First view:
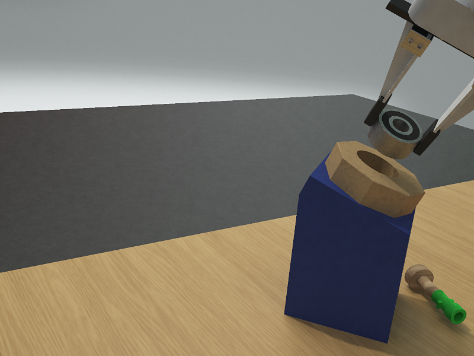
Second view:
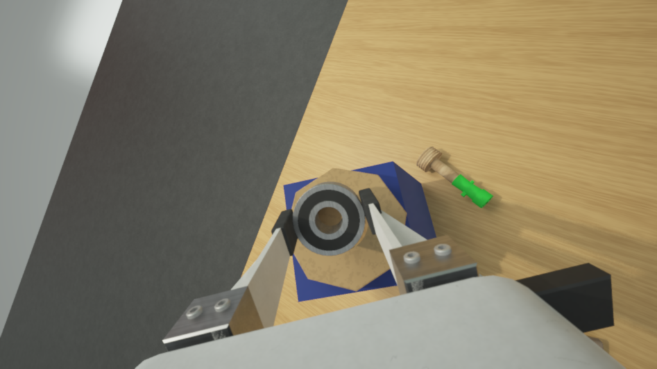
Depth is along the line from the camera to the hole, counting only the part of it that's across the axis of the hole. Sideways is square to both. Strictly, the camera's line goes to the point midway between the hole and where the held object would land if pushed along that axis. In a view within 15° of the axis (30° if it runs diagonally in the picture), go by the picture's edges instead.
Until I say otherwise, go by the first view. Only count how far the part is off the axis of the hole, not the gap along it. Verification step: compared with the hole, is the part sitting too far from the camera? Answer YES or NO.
YES
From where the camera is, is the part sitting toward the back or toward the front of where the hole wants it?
back
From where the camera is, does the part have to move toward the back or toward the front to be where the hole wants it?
front
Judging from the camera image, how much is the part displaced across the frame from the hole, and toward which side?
2 mm toward the left
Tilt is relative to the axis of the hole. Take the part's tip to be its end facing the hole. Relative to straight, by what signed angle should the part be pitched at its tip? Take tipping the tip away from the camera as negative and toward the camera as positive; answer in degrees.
+21°
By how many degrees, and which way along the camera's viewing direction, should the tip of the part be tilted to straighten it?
21° toward the camera
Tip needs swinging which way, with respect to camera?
Toward the camera.
